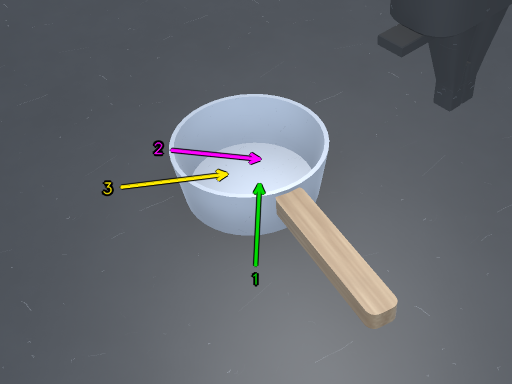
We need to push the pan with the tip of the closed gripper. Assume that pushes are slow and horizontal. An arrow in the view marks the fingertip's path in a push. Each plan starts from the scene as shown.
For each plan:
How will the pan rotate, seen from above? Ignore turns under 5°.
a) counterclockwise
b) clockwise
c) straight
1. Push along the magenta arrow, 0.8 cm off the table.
b
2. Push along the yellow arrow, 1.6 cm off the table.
b
